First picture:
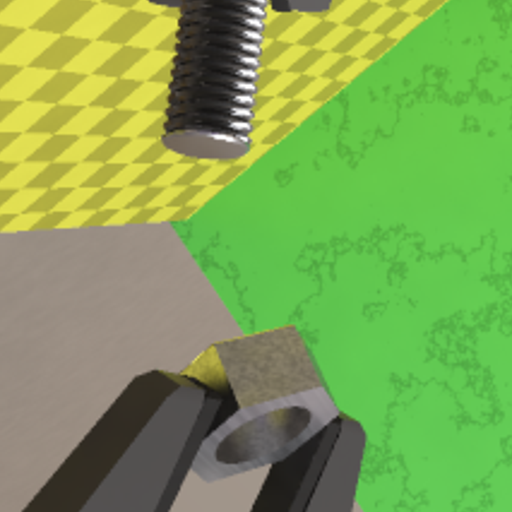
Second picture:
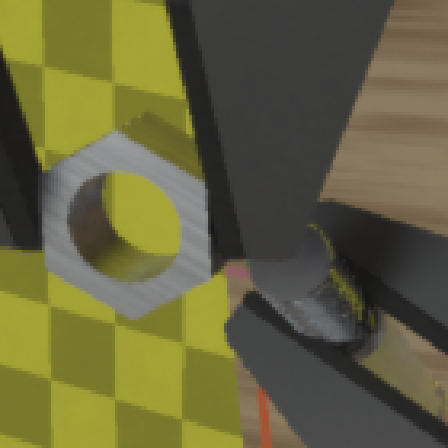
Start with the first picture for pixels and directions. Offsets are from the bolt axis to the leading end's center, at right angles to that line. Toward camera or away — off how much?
4.2 mm away from the camera.

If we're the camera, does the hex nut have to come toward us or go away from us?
toward us

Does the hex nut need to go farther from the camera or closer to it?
Closer to the camera, by 4.2 mm.

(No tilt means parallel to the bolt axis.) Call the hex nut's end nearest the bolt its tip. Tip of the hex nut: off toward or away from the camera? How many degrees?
Away, 22°

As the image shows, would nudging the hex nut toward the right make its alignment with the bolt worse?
Yes

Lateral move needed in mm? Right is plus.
-5.0 mm

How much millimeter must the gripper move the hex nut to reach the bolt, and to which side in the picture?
5.0 mm to the left

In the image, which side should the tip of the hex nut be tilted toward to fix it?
Right

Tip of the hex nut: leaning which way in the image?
Left

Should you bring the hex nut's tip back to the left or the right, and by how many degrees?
The right, 25°
